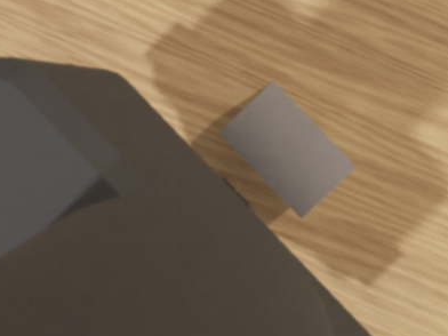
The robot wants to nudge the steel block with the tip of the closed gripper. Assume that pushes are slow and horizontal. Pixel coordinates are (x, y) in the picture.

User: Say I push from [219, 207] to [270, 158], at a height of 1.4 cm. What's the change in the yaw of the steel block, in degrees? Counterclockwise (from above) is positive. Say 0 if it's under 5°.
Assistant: 0
